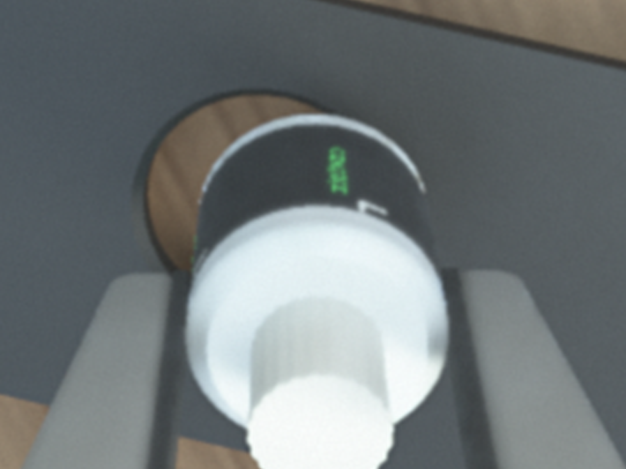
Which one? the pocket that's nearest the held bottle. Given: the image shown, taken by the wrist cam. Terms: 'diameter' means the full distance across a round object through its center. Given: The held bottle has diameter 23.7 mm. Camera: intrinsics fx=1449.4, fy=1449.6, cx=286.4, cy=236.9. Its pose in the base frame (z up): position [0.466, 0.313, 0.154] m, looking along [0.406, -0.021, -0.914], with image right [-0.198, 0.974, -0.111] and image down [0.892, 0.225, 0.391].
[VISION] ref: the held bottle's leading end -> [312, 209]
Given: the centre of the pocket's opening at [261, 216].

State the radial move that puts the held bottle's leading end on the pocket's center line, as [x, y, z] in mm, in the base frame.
[3.7, -5.3, 0.0]

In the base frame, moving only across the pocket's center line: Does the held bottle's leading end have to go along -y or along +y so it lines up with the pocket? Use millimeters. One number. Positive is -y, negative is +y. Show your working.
Move right ≈ -5.0 mm, along [0.06, 1.00, 0.00]
Move to the far side ≈ 4.1 mm, along [1.00, -0.06, 0.00]
y: -5.0 × 1.0 + 4.1 × -0.06 = -5.2 mm
So: 5.2

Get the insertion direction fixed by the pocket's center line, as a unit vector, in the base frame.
[0.00, 0.00, -1.00]

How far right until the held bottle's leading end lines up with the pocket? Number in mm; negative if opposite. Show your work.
Leading end at [312, 209], pocket at [261, 216]
Gap along the axis ≈ 4.0 mm
Pushed straight in, it lands at [316, 195]
Its miss has a component of 46.8 px right
Scale that way ≈ 9.27 px/mm
Offset = 46.8 / 9.27 = 5.0 mm
So: -5.0

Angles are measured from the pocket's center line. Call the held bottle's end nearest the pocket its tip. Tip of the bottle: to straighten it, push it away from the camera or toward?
Away

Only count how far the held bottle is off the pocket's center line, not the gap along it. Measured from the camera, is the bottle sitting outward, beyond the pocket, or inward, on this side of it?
Inward
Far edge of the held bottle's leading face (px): [288, 286]
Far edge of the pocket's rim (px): [231, 320]
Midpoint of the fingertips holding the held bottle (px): [315, 289]
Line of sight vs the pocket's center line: 23 degrees
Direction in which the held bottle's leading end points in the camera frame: [0.00, -0.49, 0.87]
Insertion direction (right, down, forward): [0.11, -0.39, 0.91]
